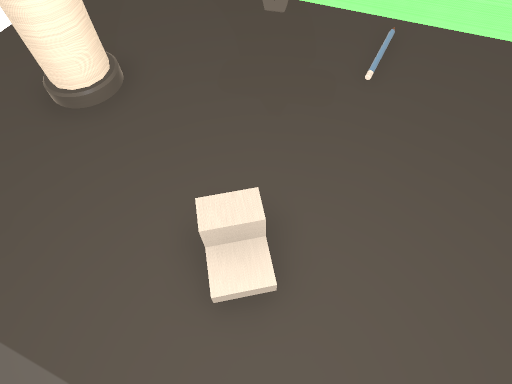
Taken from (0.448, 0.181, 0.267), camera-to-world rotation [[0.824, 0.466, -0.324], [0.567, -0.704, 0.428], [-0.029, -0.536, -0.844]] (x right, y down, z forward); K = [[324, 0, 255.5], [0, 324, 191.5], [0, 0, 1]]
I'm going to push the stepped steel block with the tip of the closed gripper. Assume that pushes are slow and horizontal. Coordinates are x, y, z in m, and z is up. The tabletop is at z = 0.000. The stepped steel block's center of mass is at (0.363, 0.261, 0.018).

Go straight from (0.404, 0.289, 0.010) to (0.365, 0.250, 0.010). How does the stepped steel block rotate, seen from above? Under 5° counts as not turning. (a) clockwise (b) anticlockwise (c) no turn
a

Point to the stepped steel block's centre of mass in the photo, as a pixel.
(234, 236)
